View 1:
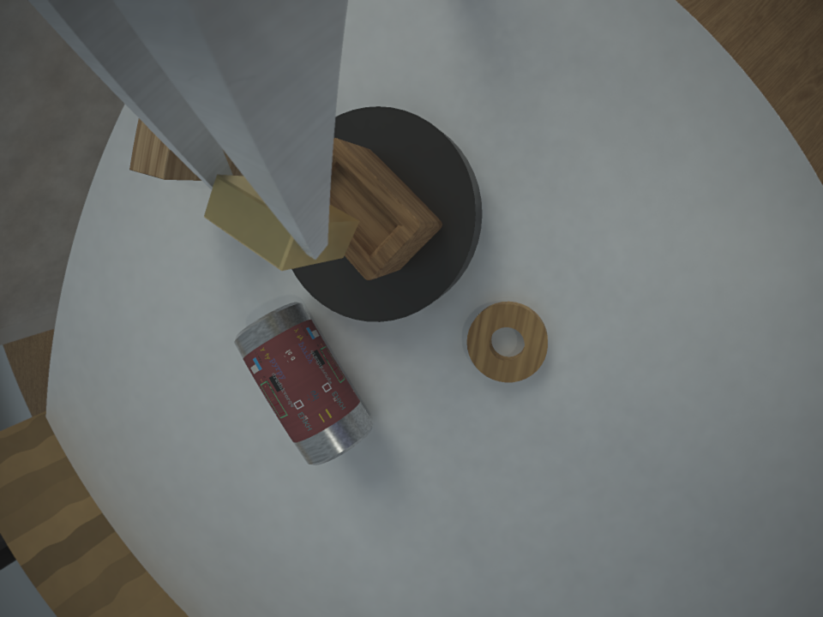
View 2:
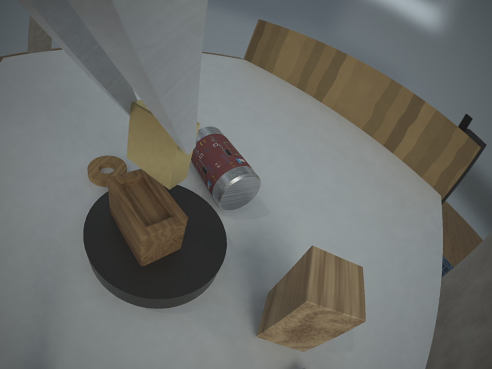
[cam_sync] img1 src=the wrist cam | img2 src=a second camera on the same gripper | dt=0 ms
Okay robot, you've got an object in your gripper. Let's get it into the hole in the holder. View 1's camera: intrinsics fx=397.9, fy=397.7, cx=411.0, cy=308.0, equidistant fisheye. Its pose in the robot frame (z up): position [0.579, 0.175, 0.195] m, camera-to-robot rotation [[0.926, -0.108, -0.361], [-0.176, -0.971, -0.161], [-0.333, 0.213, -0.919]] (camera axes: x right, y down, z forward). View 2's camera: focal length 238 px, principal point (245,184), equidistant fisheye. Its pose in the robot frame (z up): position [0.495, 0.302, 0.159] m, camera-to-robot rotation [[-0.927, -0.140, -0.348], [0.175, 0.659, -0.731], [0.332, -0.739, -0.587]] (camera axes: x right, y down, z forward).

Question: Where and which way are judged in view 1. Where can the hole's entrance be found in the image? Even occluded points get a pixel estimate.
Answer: (350,207)

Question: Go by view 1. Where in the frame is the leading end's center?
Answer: (313,217)

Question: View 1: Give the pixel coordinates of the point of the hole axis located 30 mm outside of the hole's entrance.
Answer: (309,206)

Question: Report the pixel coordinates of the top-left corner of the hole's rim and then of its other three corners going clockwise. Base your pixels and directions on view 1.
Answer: (334,160), (396,225), (367,256), (309,191)

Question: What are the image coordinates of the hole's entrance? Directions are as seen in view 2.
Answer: (145,197)

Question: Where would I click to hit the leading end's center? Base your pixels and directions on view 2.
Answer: (155,168)

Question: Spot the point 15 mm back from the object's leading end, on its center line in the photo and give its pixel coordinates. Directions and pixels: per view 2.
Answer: (158,147)

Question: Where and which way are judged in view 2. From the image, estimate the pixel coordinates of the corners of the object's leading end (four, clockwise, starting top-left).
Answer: (128,158), (144,151), (184,179), (169,189)

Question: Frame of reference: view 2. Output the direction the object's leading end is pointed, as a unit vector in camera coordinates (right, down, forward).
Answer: [-0.33, 0.74, 0.59]

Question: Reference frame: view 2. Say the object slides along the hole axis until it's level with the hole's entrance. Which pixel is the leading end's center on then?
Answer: (152,195)

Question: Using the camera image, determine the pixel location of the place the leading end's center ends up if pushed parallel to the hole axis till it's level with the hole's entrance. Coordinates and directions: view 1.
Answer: (342,216)

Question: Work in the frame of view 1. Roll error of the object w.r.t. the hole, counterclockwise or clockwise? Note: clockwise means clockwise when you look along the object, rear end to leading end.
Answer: Counterclockwise

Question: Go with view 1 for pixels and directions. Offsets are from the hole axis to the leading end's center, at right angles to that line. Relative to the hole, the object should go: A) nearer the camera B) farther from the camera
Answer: A

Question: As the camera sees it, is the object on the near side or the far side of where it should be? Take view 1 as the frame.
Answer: the far side

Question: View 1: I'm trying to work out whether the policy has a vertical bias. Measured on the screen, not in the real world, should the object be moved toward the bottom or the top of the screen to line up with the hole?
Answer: Top

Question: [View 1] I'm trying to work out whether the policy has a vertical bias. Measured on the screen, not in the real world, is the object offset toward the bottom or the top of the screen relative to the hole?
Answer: Bottom

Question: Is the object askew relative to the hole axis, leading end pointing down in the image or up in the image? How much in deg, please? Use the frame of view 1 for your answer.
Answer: 0°

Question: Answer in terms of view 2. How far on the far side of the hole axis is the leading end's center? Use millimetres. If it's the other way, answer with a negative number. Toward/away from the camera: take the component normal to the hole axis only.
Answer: 2.5

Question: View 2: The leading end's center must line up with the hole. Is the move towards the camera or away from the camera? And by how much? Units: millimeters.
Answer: 2.5 mm towards
